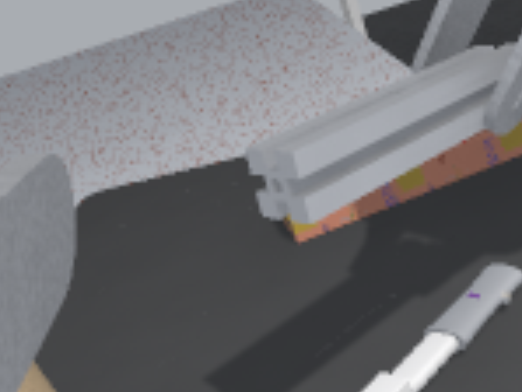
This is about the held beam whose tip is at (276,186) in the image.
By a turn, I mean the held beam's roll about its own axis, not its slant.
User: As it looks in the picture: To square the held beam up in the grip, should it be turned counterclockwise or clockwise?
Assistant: clockwise

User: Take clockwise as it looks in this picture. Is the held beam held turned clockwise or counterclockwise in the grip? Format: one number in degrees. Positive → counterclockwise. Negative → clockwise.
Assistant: 30
